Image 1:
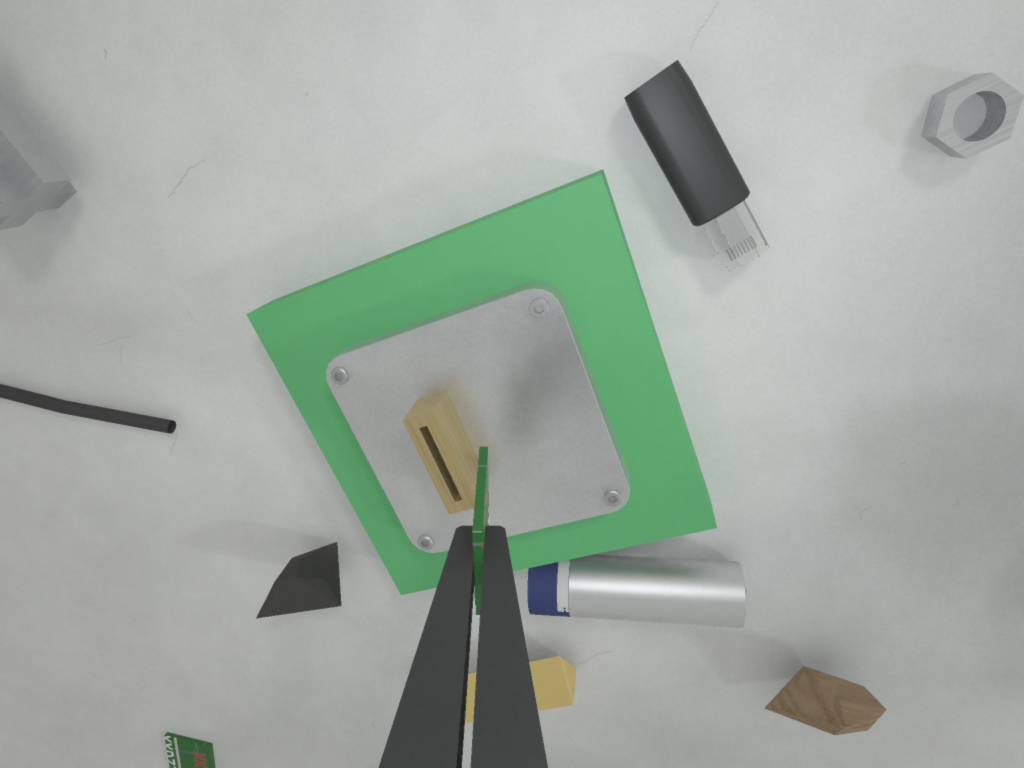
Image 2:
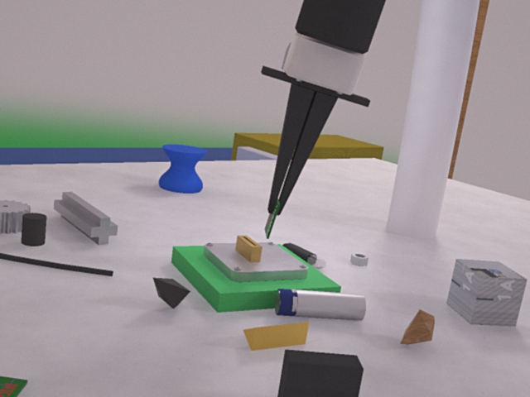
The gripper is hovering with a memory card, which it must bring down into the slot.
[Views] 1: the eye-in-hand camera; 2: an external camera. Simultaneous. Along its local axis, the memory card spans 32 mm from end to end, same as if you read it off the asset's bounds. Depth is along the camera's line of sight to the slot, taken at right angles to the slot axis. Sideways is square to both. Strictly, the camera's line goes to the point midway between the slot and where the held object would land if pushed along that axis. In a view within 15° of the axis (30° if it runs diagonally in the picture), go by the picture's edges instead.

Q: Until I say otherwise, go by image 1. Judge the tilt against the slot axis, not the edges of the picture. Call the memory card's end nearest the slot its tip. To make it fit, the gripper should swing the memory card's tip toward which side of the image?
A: Right
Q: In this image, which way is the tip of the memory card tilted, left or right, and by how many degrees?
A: Left, 10 degrees
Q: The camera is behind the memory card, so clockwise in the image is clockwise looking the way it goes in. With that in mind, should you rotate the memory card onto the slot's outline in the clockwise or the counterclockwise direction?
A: Rotate it in the counterclockwise direction.
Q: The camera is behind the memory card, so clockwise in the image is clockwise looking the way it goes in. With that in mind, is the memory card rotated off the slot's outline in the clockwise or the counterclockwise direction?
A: It's rotated off in the clockwise direction.
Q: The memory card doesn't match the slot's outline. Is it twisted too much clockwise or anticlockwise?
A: clockwise
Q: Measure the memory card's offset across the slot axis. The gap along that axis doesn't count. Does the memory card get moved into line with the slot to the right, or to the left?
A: left
